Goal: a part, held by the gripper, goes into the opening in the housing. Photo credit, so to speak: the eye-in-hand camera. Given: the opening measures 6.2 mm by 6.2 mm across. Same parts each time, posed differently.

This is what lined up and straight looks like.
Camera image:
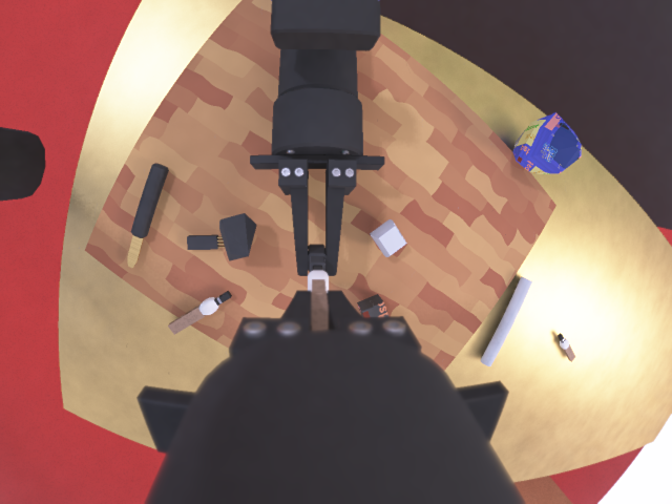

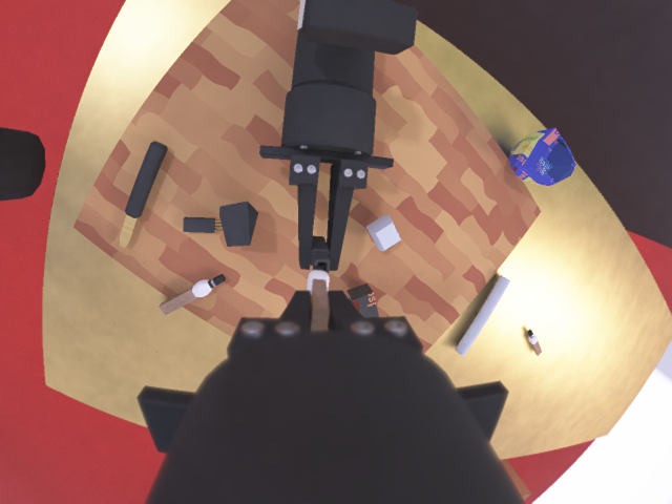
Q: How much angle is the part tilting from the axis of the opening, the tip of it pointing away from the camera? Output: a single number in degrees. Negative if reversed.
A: 7
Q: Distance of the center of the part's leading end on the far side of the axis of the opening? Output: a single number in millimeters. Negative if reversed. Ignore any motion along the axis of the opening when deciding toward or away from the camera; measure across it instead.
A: -1.5
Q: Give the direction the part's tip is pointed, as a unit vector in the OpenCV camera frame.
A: [-0.04, -0.23, 0.97]
